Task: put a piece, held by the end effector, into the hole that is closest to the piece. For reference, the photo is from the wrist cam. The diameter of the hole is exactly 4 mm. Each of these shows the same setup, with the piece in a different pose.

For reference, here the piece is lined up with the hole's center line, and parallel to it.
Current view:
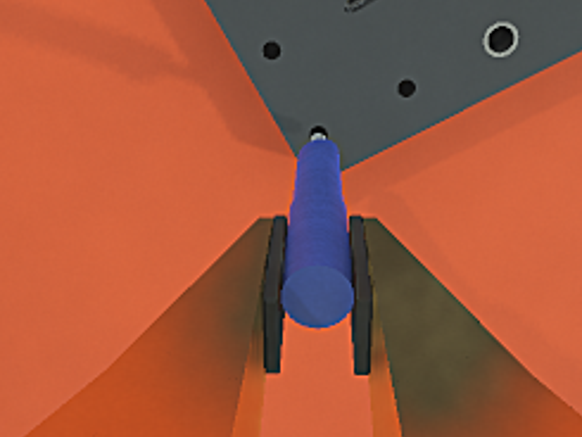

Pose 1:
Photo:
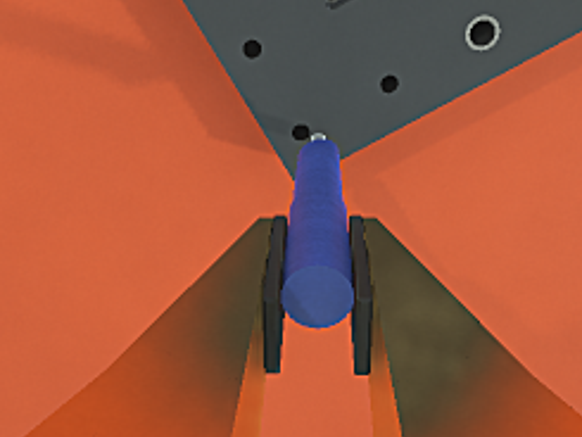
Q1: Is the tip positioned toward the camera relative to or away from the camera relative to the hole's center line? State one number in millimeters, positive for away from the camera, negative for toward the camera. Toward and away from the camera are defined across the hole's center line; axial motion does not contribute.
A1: 2
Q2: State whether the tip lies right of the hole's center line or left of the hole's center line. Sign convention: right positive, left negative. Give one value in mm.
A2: 4
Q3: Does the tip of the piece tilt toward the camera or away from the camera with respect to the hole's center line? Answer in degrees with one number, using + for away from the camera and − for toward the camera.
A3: 4
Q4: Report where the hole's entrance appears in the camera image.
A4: x=301, y=132
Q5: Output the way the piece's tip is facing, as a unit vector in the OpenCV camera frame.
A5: [0.04, -0.43, 0.90]
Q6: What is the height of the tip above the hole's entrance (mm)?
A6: 2 mm
